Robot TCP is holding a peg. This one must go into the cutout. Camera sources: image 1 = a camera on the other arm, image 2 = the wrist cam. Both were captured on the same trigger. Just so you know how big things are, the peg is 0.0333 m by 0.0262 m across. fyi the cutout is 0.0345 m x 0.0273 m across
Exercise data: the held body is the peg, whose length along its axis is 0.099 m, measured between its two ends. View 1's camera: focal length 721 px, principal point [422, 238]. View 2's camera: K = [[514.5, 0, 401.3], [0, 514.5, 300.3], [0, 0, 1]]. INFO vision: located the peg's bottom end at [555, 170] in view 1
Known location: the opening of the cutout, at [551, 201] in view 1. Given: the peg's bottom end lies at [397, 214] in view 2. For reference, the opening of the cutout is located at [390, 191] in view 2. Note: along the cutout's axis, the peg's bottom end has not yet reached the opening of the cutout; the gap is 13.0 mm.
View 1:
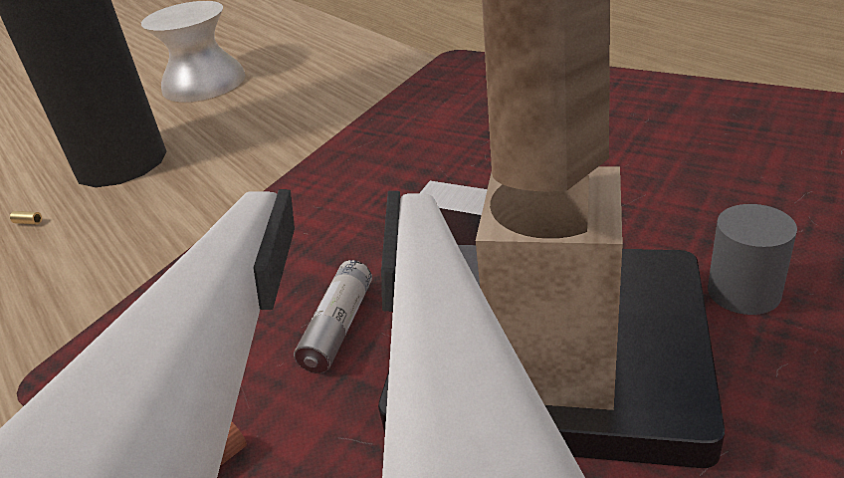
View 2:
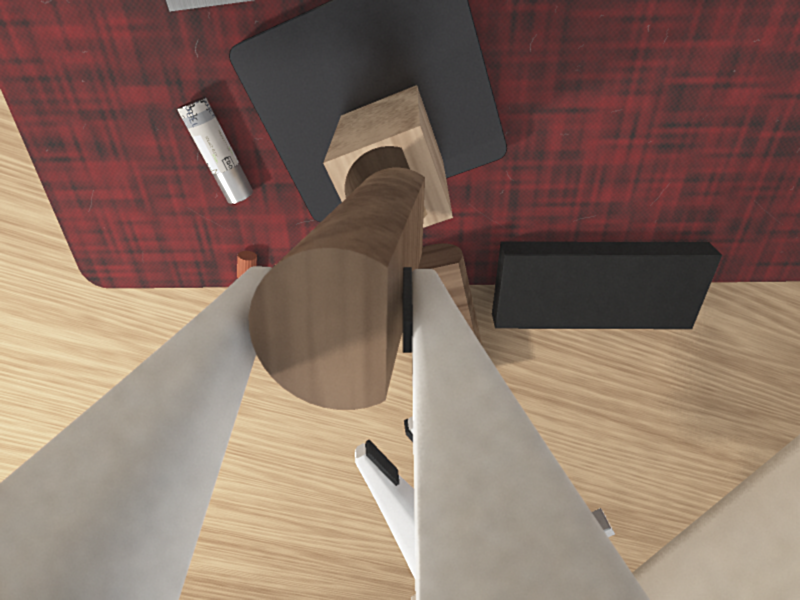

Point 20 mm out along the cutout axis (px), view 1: [550, 138]
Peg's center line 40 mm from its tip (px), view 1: [551, 13]
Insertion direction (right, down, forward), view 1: [0.12, 0.80, 0.59]
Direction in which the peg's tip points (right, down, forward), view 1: [0.09, 0.92, 0.39]
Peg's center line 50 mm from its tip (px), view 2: [376, 256]
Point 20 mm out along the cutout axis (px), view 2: [388, 213]
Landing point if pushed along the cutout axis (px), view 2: [397, 199]
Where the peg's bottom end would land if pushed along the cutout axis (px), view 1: [555, 210]
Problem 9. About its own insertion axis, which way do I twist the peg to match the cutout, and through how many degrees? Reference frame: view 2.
Counterclockwise, through 22 degrees.
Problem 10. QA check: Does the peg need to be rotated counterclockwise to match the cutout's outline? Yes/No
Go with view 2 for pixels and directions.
Yes
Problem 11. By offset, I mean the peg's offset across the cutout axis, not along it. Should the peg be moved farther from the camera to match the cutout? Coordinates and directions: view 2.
No
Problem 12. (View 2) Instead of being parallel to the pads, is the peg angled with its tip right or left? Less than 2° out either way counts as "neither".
Right
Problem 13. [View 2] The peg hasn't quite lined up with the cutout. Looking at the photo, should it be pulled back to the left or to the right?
It should be pulled back to the left.
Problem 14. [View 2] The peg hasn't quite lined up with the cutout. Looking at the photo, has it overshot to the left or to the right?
It has overshot to the right.
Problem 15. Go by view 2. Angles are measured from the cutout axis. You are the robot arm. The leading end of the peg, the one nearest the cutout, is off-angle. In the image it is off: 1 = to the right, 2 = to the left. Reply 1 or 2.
1
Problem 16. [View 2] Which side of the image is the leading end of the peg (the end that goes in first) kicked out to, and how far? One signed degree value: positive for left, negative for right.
-7°
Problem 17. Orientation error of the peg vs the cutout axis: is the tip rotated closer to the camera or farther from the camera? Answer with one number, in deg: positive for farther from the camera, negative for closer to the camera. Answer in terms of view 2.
12
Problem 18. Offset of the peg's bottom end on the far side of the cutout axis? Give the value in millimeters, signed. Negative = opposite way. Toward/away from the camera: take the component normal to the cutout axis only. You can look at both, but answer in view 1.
-4
